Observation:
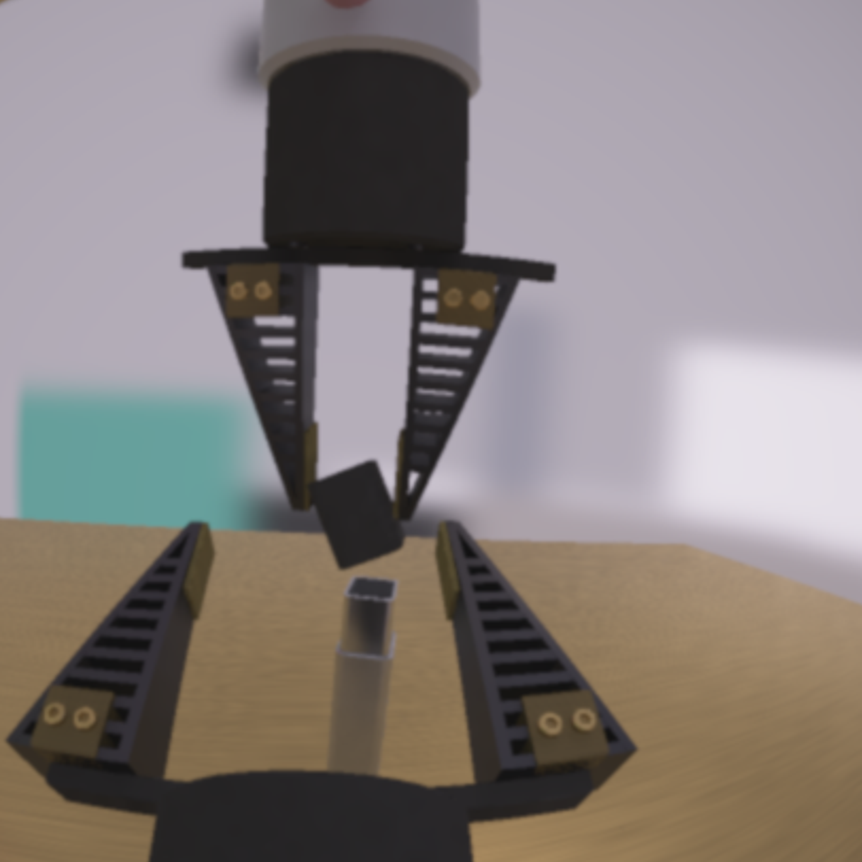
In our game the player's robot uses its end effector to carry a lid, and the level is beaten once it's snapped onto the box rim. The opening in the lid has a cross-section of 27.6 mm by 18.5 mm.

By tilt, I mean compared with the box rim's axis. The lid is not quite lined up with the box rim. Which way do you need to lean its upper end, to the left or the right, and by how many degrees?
To the right, 25.7°
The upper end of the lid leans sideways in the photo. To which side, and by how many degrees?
Left, 25.7°
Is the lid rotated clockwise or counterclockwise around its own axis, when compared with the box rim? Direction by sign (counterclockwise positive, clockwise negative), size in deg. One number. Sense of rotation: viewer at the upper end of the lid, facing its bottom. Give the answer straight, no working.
0.0
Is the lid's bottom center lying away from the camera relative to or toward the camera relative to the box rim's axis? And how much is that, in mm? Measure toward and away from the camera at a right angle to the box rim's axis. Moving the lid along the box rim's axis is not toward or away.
Can't tell exactly from this view: probably between 9.0 mm toward and 3.0 mm away. I'd look again from closer, or from another side.
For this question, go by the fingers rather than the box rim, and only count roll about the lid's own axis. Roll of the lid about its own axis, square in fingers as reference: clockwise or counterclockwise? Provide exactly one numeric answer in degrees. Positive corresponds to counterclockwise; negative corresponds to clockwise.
-0.6
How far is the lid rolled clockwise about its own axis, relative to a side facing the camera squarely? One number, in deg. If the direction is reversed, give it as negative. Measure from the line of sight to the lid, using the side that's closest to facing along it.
+8.9
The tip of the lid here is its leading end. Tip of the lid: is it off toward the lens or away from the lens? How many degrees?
Toward the lens, 4.7°
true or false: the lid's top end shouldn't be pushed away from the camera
true
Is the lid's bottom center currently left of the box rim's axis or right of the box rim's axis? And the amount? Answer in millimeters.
Left, 0.4 mm
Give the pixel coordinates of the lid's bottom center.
[374, 552]
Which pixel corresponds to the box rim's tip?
[372, 587]
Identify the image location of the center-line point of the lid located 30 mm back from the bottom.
[344, 474]
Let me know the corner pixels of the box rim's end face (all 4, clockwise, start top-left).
[353, 575], [398, 580], [394, 601], [342, 595]
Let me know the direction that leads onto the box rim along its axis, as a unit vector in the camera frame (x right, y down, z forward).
[-0.07, 0.99, 0.15]
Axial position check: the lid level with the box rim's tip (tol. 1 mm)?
No
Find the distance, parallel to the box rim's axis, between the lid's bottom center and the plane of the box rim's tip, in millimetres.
14.4 mm
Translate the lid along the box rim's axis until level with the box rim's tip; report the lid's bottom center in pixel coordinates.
[371, 590]
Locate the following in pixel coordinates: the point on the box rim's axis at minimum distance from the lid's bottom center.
[375, 550]
